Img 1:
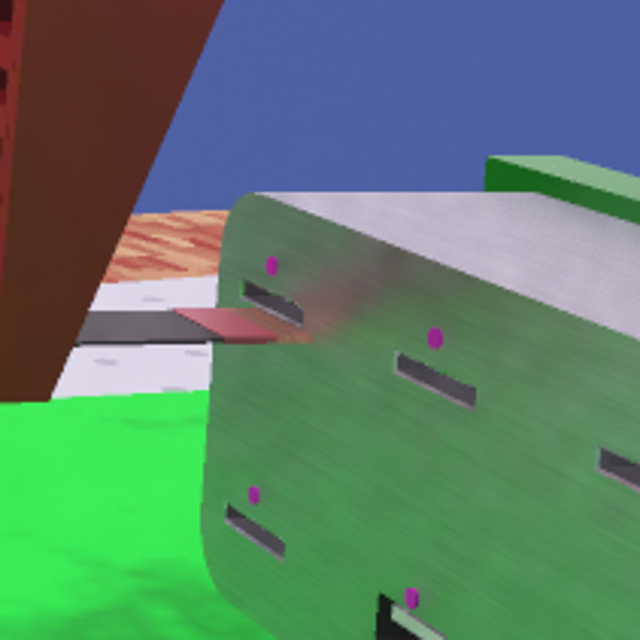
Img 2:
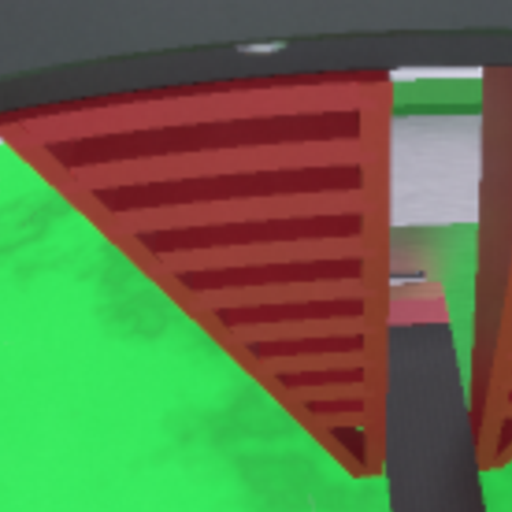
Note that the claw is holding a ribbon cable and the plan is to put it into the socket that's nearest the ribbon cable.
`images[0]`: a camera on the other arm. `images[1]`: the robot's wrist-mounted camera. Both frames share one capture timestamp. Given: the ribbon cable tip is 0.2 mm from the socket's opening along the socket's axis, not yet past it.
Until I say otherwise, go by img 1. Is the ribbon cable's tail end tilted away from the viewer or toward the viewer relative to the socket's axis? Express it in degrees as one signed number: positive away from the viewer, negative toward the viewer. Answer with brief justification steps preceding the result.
If it were straight, the ribbon cable would be seen about 62° from end-on
It's seen about 62° from end-on
Its tail end leans 62 - 62 = 0°
=> 0

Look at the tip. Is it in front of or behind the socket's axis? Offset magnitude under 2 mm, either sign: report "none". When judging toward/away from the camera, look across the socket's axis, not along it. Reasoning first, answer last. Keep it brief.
Img 1: tip at (283, 324), socket at (270, 302)
Img 2: tip at (403, 285), socket at (382, 278)
Let g be the gap along the axis, d the offset away from img 1's camera, and s the offset downward in img 1
s ≈ 2.3 mm
In img 1 it looks -1.2 mm out along the axis: 0.89 g + 0.47 d = -1.2
In img 2 it looks 3.3 mm across the axis (right is positive): -0.99 d + 0.13 s = 3.3
Solving: g = 0.3 mm, d = -3.0 mm
=> in front

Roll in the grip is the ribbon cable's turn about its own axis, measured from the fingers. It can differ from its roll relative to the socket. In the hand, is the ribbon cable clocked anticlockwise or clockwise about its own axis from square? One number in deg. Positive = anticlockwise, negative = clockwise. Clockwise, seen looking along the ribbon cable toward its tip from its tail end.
0
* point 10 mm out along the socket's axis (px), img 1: (185, 304)
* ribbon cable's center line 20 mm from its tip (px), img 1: (108, 328)
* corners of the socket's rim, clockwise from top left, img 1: (241, 280), (302, 309), (301, 325), (240, 296)
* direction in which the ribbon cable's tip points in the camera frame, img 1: [0.95, 0.01, 0.33]
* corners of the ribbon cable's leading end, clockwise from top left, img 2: (364, 285), (441, 281), (441, 285), (364, 289)
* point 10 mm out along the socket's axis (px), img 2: (388, 318)
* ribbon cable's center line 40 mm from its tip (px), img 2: (432, 472)
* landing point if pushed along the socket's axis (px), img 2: (403, 284)
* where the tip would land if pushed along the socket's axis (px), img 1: (285, 324)
